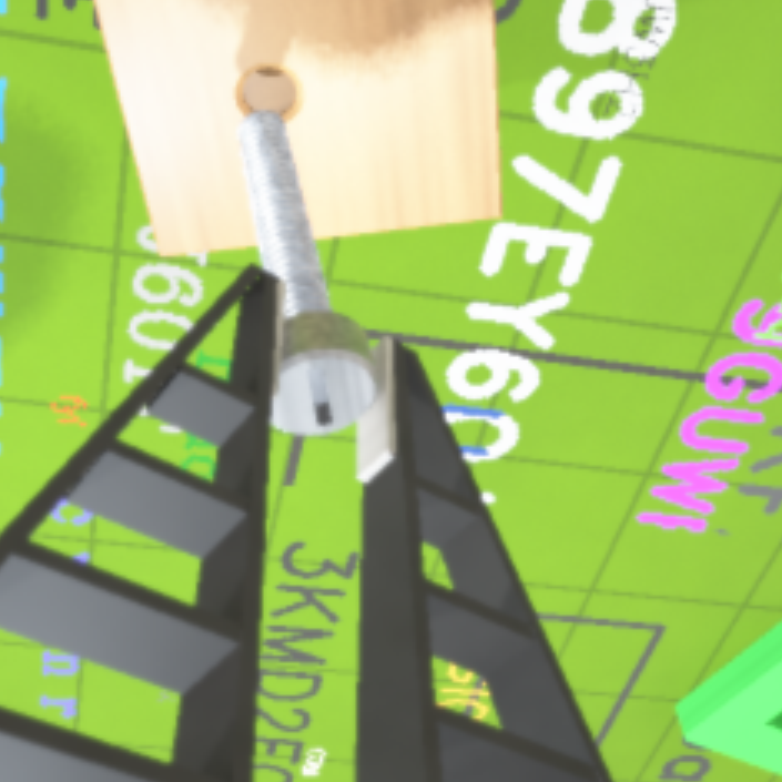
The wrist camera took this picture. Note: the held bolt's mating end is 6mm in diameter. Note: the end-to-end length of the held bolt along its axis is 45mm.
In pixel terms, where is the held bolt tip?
(261, 129)

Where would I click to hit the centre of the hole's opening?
(269, 95)

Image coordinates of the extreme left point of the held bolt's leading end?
(238, 129)

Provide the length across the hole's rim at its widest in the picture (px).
55 px

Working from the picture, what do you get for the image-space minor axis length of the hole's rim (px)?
50 px

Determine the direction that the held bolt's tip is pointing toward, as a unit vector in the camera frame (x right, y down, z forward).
[-0.18, -0.68, 0.71]

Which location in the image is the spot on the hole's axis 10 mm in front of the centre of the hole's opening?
(268, 132)

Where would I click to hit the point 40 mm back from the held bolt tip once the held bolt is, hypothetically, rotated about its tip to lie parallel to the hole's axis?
(252, 331)

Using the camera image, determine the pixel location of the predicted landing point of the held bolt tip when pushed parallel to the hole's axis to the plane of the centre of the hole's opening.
(263, 90)

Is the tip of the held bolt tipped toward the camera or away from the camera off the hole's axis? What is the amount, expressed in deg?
toward, 5 degrees

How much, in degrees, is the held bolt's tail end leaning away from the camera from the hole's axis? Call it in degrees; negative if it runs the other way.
5

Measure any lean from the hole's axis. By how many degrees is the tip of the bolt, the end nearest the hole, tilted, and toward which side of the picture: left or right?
8° to the left

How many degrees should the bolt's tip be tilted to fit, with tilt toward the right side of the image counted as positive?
8°

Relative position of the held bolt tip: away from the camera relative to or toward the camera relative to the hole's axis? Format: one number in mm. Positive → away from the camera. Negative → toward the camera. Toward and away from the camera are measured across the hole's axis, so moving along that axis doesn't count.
-1
